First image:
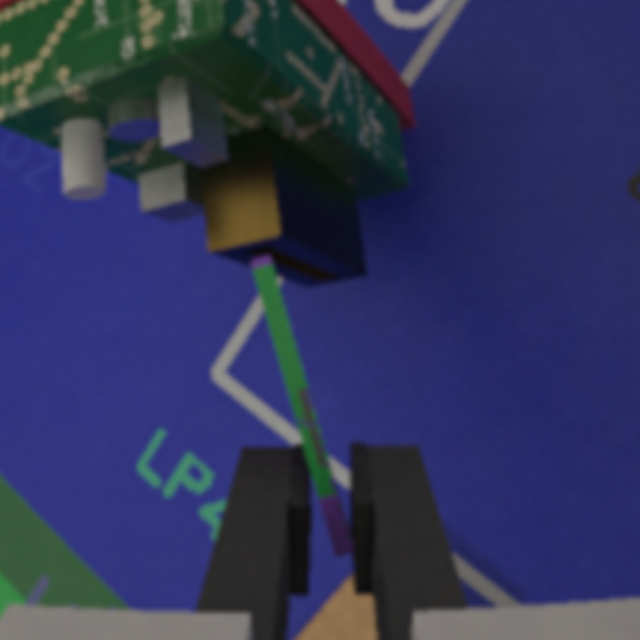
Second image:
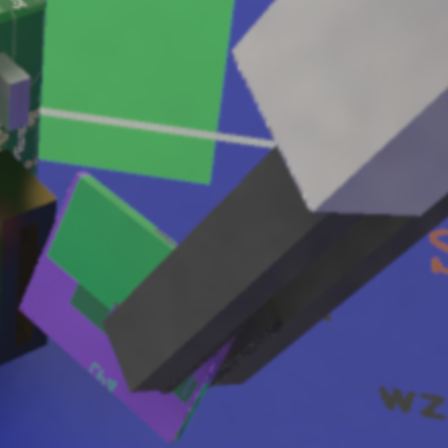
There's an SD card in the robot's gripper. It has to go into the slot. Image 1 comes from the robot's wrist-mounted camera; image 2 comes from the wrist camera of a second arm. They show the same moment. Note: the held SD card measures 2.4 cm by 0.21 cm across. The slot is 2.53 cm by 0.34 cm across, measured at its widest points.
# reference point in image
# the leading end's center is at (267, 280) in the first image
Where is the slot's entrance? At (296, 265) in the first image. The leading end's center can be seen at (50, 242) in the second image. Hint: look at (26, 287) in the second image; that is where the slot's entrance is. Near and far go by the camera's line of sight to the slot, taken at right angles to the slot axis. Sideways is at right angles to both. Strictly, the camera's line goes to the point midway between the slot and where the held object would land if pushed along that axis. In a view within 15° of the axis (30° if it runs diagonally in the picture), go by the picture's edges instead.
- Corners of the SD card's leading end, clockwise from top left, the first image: (250, 260), (269, 254), (282, 297), (266, 302)
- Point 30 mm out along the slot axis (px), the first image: (324, 492)
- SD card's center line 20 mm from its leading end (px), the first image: (315, 444)
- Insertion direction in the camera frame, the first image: [-0.12, -0.98, 0.14]
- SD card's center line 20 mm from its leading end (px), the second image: (147, 323)
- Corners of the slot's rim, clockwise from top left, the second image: (19, 229), (39, 221), (32, 339), (14, 347)
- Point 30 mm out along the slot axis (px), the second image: (142, 415)
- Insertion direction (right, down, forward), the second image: [-0.55, -0.63, 0.56]
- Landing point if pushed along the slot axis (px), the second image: (35, 225)
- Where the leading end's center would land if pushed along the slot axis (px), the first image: (264, 247)

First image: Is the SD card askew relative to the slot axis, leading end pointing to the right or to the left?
Left

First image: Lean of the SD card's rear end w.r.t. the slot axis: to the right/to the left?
Right

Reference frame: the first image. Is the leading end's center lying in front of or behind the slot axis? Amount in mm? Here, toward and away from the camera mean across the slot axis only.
11.6 mm in front

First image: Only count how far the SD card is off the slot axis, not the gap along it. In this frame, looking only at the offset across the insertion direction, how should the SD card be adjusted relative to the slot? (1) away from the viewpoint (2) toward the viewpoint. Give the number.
1

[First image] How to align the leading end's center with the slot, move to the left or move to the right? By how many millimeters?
3.8 mm right

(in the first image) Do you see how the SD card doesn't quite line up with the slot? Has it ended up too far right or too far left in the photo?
It's ended up too far left.

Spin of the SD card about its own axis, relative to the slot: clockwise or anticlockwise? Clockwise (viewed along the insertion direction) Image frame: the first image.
Clockwise

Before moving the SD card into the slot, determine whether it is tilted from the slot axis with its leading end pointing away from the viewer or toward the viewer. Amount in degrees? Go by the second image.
7° toward

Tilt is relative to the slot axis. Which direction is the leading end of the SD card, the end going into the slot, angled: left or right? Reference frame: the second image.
left

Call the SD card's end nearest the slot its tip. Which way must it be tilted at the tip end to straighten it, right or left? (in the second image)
right
